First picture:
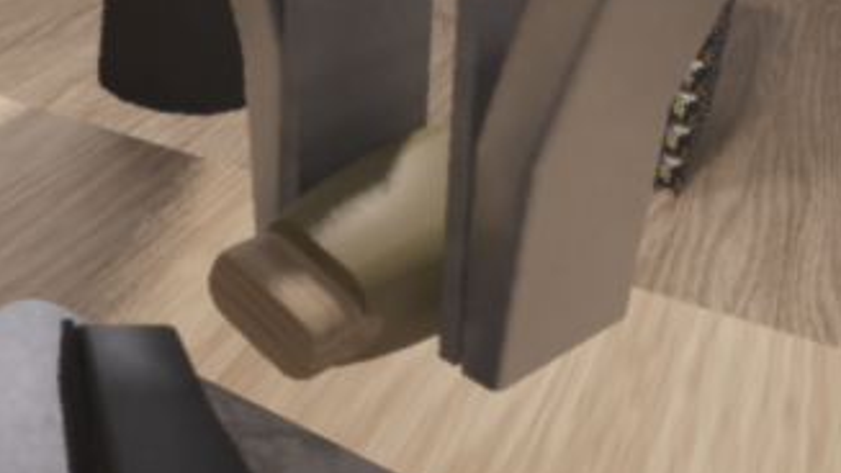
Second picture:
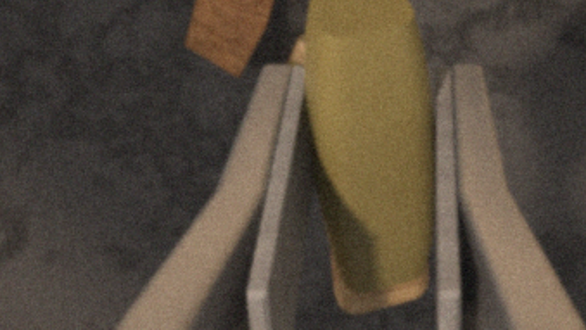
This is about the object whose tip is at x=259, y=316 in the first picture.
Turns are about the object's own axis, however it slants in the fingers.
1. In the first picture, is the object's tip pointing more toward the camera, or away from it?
Toward
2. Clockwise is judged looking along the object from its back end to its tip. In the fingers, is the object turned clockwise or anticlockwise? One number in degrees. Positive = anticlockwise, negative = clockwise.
17
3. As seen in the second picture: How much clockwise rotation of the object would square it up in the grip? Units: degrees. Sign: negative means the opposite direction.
17
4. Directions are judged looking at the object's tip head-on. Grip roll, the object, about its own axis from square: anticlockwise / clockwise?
Clockwise
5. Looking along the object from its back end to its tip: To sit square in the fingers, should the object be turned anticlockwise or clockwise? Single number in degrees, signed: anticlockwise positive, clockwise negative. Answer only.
-17
